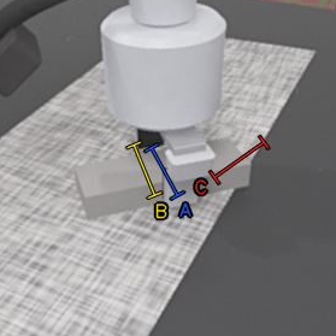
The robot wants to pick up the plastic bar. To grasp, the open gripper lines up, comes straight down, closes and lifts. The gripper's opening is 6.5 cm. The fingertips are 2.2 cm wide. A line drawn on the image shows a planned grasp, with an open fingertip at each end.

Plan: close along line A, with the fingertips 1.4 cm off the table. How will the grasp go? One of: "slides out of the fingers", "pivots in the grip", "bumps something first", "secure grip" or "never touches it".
secure grip
